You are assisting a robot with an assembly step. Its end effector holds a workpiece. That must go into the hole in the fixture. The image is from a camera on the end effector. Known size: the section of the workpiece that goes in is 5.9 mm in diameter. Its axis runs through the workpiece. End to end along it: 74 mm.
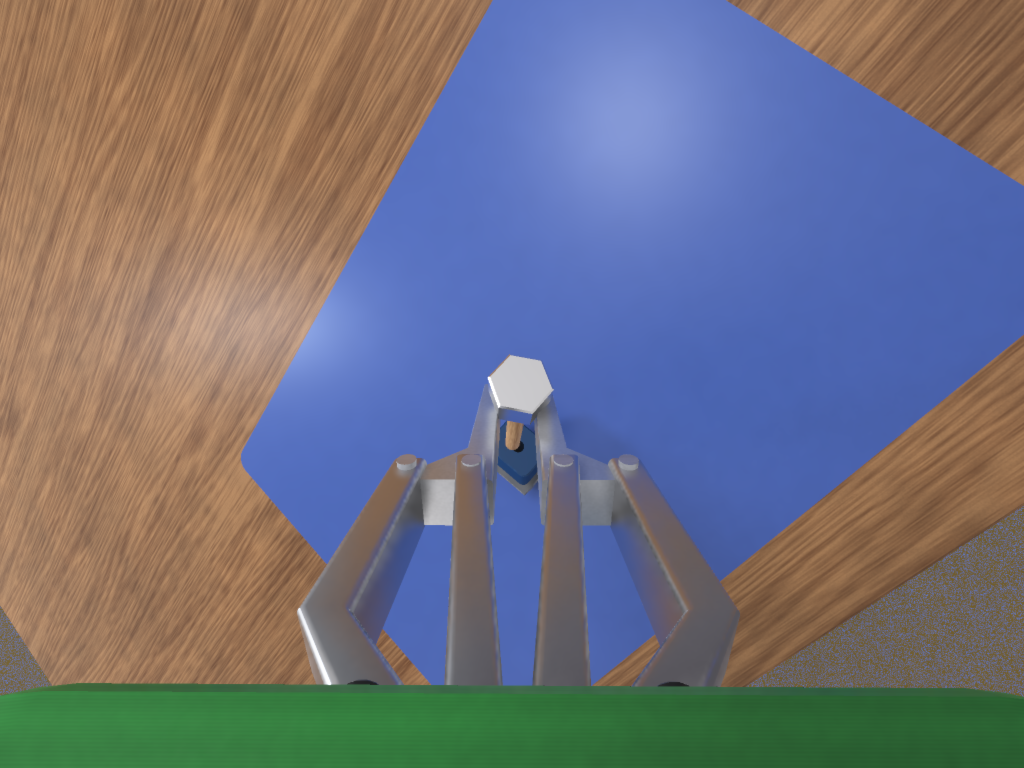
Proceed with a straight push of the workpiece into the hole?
No. Tilt the workpiece's rear end 2° to the left, pivoting on its tip. Move the workpiece 2.5 mm to the right and 9.2 mm toward the top of the picture. Then push it straight in.
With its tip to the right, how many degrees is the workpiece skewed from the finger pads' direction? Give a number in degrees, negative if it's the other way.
-2
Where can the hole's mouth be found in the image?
(518, 446)
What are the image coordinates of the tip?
(512, 443)
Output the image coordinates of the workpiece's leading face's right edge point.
(518, 443)
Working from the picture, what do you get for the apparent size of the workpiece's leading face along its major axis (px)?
12
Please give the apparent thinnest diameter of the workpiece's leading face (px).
11
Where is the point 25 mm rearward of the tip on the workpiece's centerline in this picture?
(514, 428)
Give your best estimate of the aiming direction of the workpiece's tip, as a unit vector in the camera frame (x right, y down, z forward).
[-0.03, 0.34, 0.94]
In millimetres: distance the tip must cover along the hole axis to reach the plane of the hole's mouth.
Can't tell exactly from nearly end-on: roughly 28 to 54 mm. A side view would settle it.
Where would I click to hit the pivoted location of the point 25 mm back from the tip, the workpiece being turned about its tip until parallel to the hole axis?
(511, 427)
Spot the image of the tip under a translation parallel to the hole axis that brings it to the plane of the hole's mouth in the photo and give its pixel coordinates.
(513, 464)
